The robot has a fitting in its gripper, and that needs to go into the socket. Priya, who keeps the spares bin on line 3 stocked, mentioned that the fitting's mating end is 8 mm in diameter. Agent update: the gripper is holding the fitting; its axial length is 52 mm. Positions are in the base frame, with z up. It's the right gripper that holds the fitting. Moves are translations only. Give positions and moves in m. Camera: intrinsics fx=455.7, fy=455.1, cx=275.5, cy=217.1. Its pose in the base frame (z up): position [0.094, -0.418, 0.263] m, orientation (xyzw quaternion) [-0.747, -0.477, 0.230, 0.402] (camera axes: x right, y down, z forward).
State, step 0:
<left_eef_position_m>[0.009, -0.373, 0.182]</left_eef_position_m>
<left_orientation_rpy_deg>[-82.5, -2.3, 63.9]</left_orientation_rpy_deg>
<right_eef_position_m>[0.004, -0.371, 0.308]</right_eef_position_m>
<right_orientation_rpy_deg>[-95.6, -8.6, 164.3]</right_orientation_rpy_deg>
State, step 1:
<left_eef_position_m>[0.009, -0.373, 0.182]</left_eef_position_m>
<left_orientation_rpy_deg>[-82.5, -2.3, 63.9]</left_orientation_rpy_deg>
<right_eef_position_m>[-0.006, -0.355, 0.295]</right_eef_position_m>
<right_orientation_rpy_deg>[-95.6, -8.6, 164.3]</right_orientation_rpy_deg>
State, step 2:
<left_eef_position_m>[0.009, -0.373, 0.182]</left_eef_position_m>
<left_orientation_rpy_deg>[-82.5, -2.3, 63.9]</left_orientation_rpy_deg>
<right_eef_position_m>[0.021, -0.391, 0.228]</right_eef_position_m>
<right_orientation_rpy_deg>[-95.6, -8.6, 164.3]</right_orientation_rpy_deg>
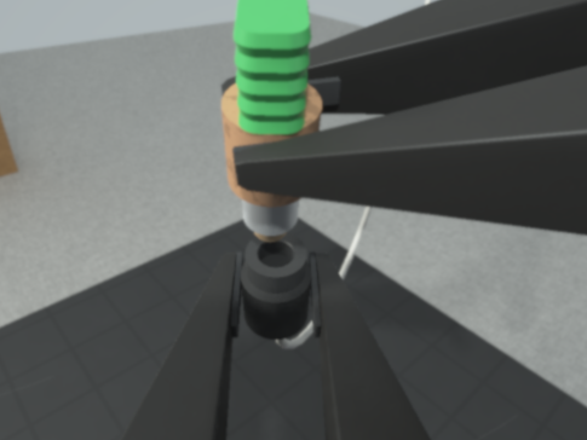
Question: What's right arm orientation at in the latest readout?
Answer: [-95.6, -8.6, 164.3]
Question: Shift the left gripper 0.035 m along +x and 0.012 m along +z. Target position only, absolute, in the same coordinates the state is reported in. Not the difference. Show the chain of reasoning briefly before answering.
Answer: Now at [0.009, -0.373, 0.182]
Move by [0.035, 0.000, 0.012]
x: 0.009 + 0.035 = 0.044
y: -0.373 + 0.000 = -0.373
z: 0.182 + 0.012 = 0.194
Final answer: [0.044, -0.373, 0.194]
